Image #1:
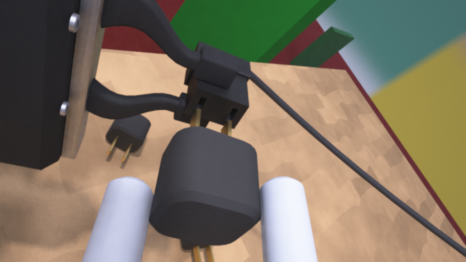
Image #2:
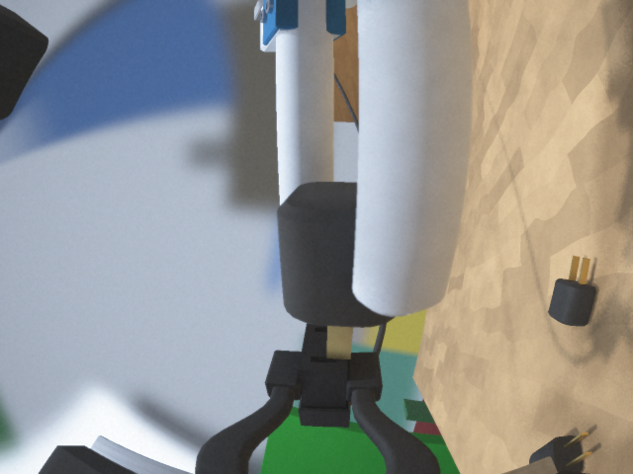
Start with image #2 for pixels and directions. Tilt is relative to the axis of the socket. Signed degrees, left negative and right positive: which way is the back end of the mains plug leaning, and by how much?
+2°

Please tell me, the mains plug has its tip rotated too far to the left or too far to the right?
Too far to the left.

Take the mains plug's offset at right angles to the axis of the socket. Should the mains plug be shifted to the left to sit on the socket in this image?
Yes

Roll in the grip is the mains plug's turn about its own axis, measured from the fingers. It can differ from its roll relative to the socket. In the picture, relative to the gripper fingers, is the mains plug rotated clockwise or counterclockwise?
It's rotated clockwise.
